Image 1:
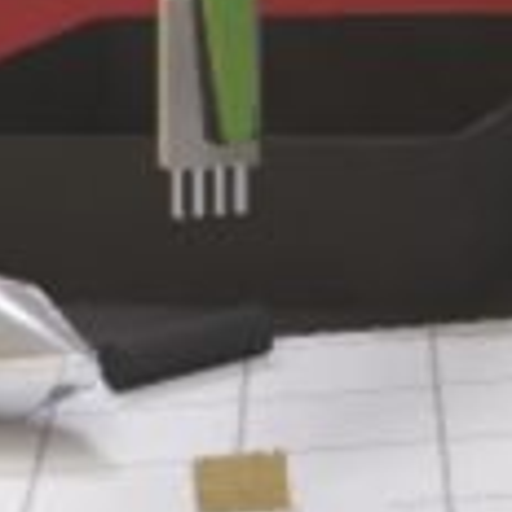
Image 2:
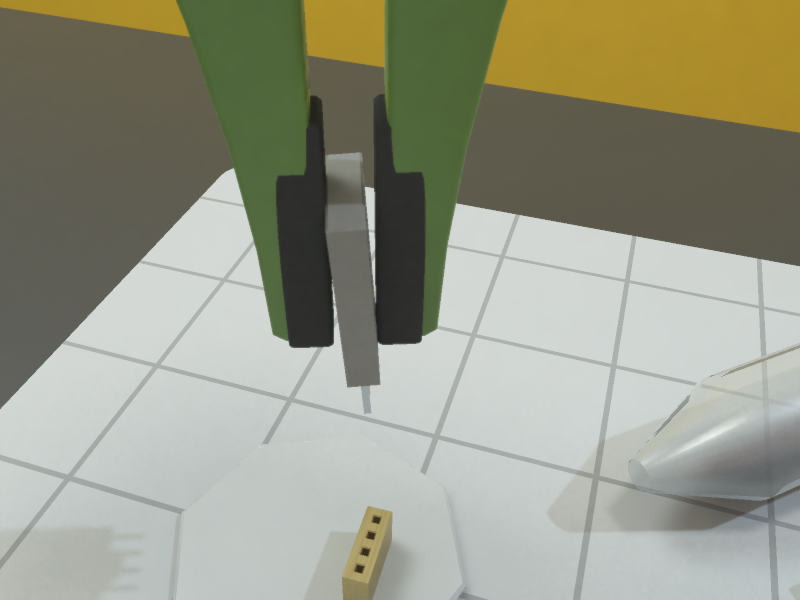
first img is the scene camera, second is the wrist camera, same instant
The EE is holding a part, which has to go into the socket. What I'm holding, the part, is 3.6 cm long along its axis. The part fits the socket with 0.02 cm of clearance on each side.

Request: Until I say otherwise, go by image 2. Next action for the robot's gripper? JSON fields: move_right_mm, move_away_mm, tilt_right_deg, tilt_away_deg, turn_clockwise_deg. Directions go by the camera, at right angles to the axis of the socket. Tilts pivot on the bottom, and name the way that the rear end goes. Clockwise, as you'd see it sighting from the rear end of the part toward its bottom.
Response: {"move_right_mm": -0.2, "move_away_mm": -0.8, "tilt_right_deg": 3, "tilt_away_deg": 5, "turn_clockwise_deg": 19}
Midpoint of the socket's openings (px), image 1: [238, 457]
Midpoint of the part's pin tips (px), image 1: [209, 213]
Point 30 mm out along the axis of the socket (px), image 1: [220, 278]
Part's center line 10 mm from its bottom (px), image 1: [209, 152]
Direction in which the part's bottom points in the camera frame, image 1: [-0.02, 0.93, 0.38]
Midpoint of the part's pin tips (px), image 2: [366, 382]
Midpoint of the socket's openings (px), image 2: [368, 543]
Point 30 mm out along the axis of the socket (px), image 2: [365, 433]
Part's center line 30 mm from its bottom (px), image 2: [348, 225]
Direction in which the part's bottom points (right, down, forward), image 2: [0.04, 0.71, 0.70]
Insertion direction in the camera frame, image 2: [-0.01, 0.76, 0.64]
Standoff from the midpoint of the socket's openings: 40.7 mm
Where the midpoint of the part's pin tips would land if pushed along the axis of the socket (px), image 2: [369, 539]
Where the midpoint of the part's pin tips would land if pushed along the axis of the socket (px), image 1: [233, 457]
